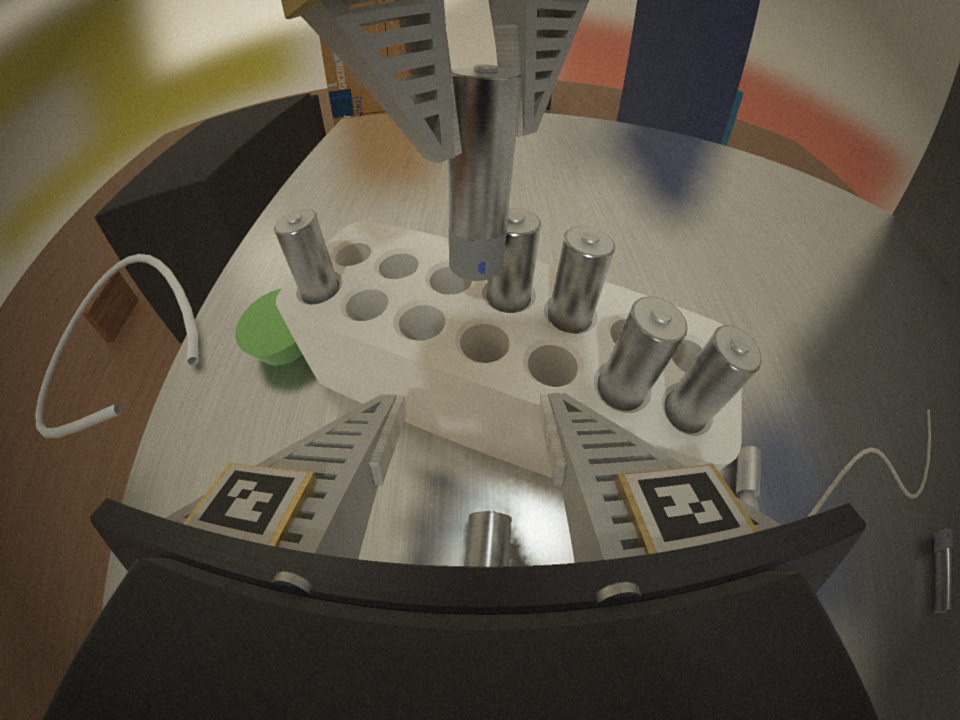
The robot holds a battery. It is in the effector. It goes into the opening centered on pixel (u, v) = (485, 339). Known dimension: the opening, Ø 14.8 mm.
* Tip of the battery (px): [476, 264]
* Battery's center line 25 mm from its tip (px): [480, 179]
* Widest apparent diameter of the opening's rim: 50 px
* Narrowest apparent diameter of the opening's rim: 39 px
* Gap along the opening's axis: 21.6 mm
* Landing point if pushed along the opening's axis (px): [475, 319]
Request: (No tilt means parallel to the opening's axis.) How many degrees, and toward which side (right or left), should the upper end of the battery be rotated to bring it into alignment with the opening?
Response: 2° to the left
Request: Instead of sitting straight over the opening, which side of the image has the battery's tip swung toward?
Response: Left
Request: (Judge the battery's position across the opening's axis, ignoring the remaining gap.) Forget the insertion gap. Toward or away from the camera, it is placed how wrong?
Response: Too far away from the camera
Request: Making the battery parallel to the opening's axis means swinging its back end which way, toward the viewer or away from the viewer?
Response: Toward
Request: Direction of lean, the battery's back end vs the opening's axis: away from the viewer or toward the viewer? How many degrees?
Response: 2° away
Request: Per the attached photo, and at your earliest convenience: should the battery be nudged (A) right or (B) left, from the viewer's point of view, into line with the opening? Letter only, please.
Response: A
